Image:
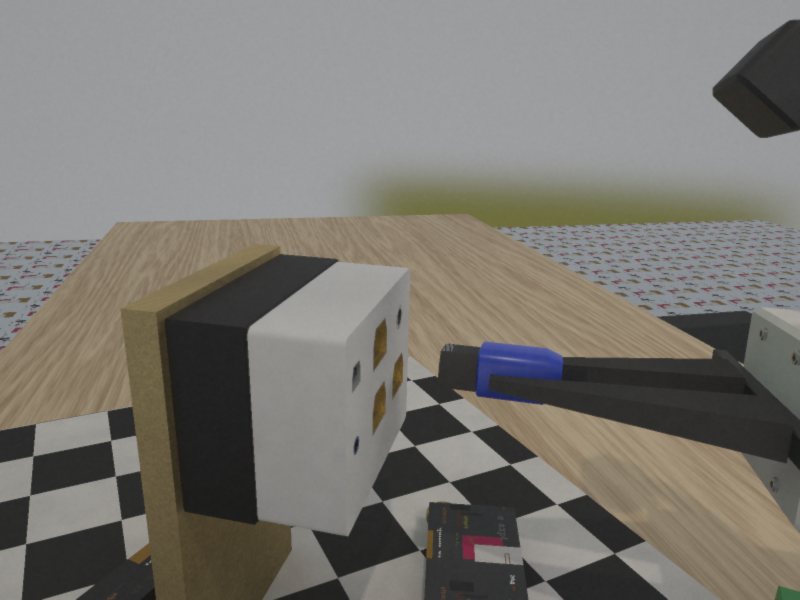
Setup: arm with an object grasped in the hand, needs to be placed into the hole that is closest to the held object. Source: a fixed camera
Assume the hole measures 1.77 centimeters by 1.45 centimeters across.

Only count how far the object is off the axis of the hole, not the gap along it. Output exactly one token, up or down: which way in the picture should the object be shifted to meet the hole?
down
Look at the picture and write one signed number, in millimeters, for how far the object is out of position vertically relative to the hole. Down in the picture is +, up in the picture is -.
-6.4 mm
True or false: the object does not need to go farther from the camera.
False
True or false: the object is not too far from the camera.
True
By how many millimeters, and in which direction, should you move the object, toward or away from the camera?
5.4 mm away from the camera
